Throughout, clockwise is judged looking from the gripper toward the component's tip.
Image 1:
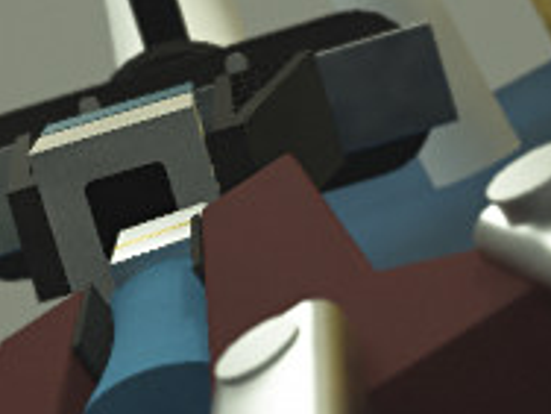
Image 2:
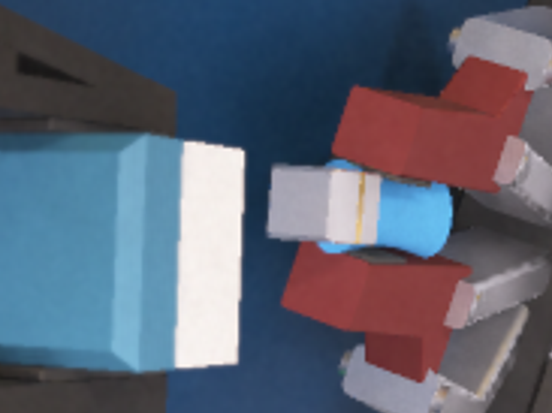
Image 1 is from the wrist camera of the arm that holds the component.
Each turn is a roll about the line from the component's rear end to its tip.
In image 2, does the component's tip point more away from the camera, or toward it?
toward
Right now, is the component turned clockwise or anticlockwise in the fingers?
clockwise
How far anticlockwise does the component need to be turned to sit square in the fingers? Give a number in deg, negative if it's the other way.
+14
